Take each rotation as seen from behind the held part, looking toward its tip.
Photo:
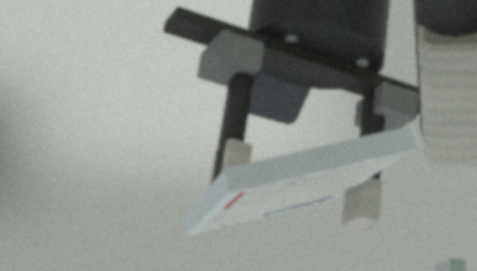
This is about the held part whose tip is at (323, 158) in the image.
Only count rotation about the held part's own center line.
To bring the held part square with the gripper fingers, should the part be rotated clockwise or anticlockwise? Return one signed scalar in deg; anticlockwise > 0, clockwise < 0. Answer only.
25.7
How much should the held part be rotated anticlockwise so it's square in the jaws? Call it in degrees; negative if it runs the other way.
25.7
